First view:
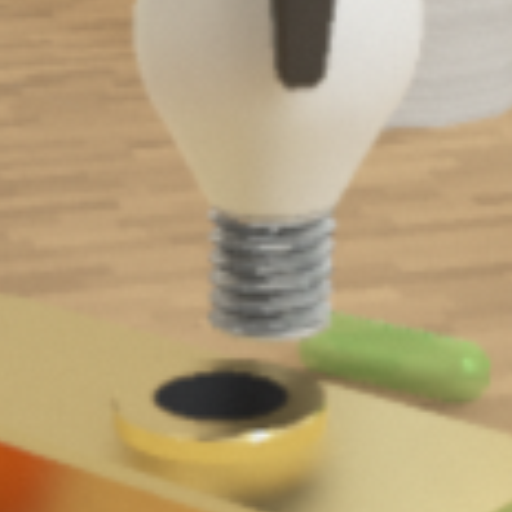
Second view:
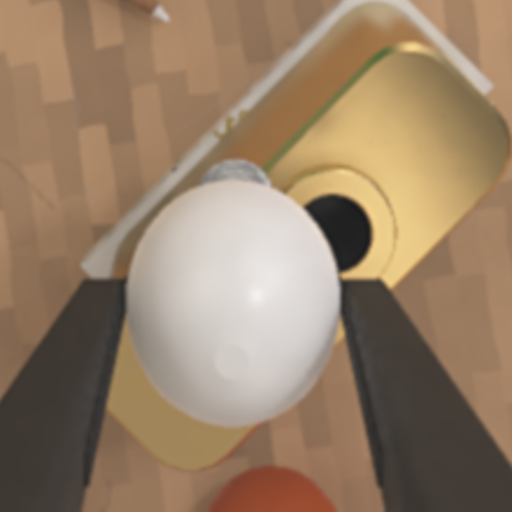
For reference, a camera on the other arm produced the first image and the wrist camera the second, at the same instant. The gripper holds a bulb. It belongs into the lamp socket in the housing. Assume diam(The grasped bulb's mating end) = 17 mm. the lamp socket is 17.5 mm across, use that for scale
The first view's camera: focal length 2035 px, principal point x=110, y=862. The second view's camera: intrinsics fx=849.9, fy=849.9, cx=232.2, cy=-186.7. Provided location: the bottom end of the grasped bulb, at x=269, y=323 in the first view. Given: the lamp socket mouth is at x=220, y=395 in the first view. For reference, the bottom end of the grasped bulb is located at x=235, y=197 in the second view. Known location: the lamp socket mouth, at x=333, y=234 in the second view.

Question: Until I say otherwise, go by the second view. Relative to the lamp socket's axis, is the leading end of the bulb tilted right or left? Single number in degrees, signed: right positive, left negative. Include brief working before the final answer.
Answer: Leading end at x=235, y=197
50 mm back along its center line: x=232, y=337
If it were straight, that would be at x=235, y=342
The difference has a component of 2.4 px left
At about 6.48 px/mm, that's 2.4 / 6.48 = 0.4 mm
Its rear end leans asin(0.4 / 50) = 0° that way
Final answer: 0

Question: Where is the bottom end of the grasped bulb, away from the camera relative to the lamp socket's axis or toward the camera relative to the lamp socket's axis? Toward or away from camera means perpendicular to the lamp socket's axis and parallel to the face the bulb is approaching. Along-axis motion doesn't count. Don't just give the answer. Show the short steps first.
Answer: The second view: leading end at x=235, y=197, lamp socket at x=333, y=234
The first view: leading end at x=269, y=323, lamp socket at x=220, y=395
Let g be the gap along the axis, d the offset away from the second view's camera, and s the offset to the right in the second view
s ≈ -19.8 mm
In the second view it looks -11.1 mm out along the axis: 0.45 g + 0.89 d + 0.1 s = -11.1
In the first view it looks 9.6 mm out along the axis: 0.93 g - 0.08 d - 0.36 s = 9.6
Solving: g = 1.7 mm, d = -11.1 mm
Final answer: Toward
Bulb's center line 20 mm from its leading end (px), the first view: x=273, y=174
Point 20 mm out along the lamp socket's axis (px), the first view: x=220, y=240
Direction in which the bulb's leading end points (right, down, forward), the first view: [0.02, 0.83, 0.56]
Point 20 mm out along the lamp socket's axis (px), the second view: x=345, y=285
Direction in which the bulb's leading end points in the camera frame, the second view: [0.01, 0.02, 1.00]
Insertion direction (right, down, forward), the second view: [0.00, 0.00, 1.00]
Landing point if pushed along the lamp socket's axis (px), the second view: x=235, y=193
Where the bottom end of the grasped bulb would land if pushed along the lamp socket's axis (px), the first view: x=268, y=334
